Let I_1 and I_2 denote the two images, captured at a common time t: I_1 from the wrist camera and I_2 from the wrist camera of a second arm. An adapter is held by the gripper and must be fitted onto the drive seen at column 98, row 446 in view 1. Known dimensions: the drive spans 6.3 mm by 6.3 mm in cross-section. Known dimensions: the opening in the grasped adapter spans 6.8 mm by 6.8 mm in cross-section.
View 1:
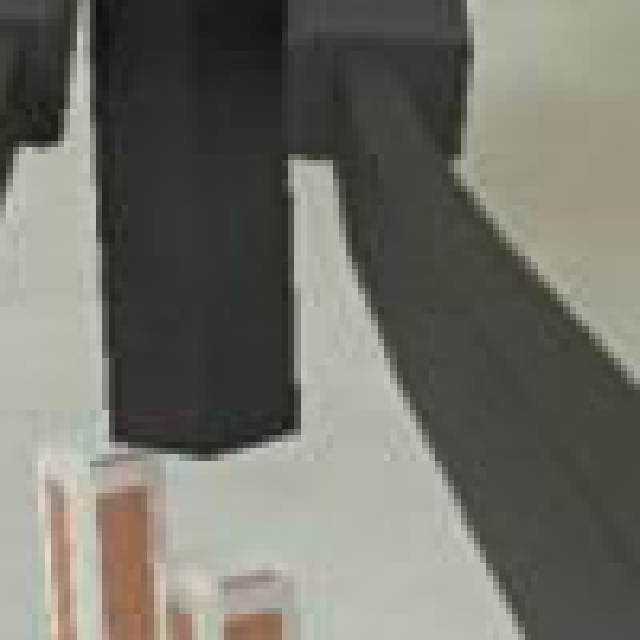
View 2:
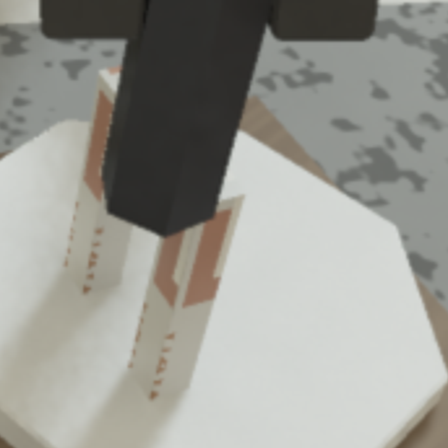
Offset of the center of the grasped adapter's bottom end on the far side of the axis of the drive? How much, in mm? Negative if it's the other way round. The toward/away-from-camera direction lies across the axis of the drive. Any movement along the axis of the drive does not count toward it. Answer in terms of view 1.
3.2
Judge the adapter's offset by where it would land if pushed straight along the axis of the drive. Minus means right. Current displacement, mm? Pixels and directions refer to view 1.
-6.9 mm
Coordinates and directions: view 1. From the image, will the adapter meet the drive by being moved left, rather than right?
Yes
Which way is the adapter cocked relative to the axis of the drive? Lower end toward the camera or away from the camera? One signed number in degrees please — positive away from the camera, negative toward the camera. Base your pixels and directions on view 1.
0.0
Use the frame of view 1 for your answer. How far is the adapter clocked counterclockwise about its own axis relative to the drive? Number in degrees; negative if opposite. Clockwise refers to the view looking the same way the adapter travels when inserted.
-22.0
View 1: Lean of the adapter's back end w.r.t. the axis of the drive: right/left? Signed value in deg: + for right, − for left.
0.0
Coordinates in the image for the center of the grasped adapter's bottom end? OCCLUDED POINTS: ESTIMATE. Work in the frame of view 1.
[203, 419]
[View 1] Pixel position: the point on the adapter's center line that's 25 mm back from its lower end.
[187, 49]
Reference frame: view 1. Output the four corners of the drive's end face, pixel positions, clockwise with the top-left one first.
[34, 438], [125, 419], [163, 454], [70, 473]
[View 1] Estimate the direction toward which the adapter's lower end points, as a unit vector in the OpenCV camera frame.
[0.02, 0.96, 0.28]
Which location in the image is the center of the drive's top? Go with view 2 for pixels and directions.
[210, 181]
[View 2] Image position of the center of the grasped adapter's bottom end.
[156, 196]
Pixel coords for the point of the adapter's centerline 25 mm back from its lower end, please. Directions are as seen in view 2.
[196, 23]
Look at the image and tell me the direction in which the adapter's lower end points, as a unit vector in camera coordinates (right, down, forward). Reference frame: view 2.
[-0.07, 0.77, 0.63]
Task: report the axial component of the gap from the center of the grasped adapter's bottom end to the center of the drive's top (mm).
0.2 mm
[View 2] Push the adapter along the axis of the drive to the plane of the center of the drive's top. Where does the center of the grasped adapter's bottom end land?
[156, 197]
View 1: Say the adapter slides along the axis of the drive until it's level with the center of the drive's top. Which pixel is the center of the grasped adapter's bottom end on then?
[203, 421]
